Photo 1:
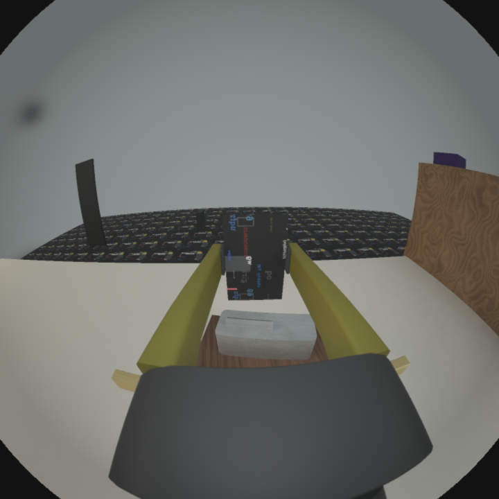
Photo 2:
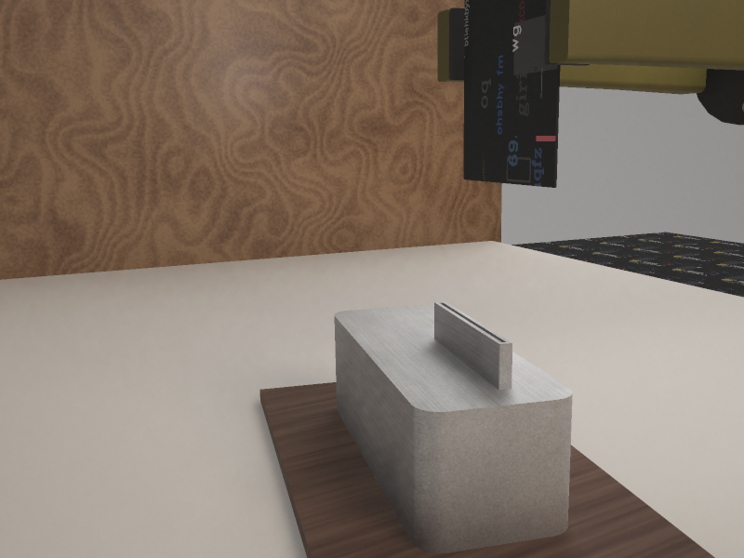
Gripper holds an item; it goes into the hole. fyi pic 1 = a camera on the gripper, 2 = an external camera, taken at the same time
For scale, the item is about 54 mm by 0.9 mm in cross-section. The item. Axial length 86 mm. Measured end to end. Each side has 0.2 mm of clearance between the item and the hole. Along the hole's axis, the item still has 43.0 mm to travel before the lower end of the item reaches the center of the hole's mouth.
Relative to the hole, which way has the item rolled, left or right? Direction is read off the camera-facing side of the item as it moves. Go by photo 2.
Right
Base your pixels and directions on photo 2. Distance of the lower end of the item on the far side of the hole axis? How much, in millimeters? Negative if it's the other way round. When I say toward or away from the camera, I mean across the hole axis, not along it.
13.4
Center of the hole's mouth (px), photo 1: (249, 319)
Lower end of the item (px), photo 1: (255, 300)
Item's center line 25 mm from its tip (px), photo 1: (255, 279)
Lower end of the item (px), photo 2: (505, 183)
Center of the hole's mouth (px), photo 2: (469, 320)
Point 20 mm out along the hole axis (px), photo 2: (469, 259)
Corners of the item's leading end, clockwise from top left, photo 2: (465, 179), (467, 179), (553, 187), (551, 187)
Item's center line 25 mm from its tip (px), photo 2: (506, 104)
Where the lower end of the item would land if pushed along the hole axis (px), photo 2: (503, 311)
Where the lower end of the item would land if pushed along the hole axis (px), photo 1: (254, 329)
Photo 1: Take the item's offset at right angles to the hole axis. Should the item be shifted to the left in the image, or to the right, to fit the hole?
It should be shifted to the left.
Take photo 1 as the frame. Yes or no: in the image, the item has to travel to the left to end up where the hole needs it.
Yes
